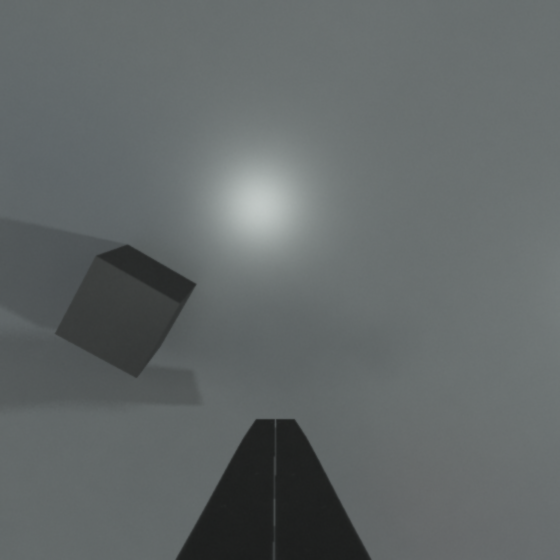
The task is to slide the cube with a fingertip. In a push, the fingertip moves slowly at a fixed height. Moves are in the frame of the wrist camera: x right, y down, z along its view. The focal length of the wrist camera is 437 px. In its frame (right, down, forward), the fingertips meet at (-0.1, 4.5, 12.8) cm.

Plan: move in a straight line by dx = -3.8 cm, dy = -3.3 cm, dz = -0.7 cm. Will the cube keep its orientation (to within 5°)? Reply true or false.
true

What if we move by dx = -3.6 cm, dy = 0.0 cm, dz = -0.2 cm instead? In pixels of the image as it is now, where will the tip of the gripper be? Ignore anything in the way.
(151, 436)

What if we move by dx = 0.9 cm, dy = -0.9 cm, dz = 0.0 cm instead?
(305, 403)

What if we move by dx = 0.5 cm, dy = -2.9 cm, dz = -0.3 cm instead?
(293, 335)

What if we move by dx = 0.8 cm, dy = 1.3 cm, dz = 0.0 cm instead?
(304, 479)

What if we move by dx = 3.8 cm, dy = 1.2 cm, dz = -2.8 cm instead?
(442, 531)
